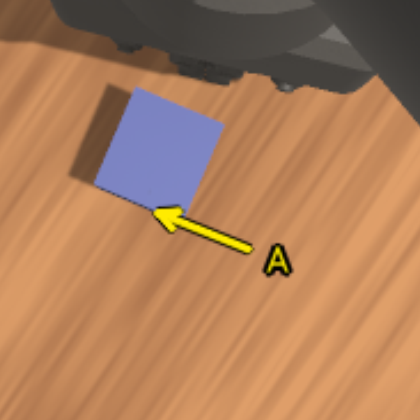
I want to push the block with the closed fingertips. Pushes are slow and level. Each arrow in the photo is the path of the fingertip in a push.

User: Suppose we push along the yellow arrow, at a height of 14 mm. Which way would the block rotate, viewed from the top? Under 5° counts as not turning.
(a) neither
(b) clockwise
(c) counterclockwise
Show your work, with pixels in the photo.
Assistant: The push goes from (248, 249) to (158, 213).
In the photo, it goes mostly left.
The center of mass is at (159, 157).
The push's line passes below the center of mass.
Pushing left, below the center of mass, turns it clockwise.
Answer: b
